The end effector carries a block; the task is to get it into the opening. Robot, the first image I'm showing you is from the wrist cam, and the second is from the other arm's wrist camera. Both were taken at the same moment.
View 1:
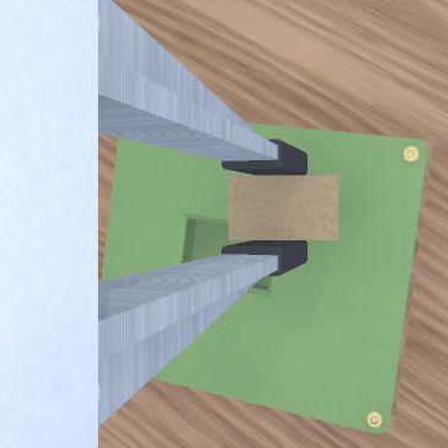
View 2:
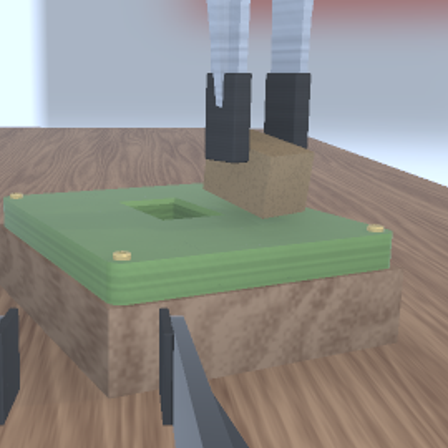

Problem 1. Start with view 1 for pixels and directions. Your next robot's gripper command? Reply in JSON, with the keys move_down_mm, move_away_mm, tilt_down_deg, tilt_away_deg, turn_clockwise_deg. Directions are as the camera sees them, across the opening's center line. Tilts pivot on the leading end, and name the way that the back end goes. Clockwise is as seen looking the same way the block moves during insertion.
{"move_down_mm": 14.5, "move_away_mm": 30.5, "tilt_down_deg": -3, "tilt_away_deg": 9, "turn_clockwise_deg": 8}
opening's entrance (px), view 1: [224, 254]
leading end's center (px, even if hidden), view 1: [288, 205]
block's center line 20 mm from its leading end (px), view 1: [283, 207]
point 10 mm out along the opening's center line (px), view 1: [214, 256]
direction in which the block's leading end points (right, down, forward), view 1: [0.07, -0.03, 1.00]
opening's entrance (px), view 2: [169, 208]
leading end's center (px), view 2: [252, 199]
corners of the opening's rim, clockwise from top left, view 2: [124, 202], [173, 198], [218, 214], [165, 218]
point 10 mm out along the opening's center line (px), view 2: [170, 183]
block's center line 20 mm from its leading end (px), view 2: [259, 149]
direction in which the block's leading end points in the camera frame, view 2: [-0.07, 0.93, 0.37]
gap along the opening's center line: 5.9 mm
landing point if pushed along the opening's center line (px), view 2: [251, 214]
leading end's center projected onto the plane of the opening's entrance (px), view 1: [292, 205]

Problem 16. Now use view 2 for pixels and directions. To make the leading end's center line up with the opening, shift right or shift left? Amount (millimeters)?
left, 32.2 mm
